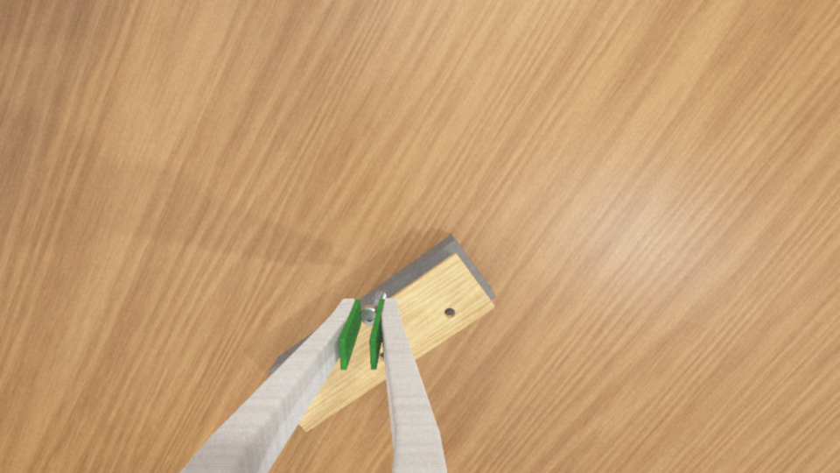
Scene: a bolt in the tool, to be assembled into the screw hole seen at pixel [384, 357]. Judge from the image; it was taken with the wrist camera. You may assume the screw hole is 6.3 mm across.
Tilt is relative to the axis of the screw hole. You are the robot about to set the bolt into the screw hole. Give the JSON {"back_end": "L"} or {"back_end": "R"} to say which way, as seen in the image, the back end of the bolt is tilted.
{"back_end": "L"}

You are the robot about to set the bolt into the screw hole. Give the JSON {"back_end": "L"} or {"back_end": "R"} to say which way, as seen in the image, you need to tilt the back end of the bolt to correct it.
{"back_end": "R"}

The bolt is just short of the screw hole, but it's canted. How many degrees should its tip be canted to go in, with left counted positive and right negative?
+7°

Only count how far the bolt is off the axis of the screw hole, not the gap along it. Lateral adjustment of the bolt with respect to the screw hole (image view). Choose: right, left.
Right

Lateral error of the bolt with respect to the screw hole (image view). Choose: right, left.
Left

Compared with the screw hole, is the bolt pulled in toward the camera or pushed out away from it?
Pulled in
